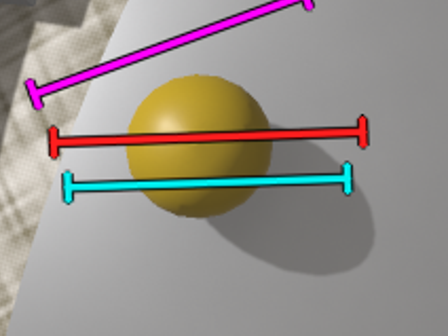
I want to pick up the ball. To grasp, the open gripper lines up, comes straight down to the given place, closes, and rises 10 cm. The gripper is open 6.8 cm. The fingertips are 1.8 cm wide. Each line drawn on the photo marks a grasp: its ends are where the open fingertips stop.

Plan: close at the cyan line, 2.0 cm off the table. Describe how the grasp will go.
It's held firmly, and lifts cleanly.
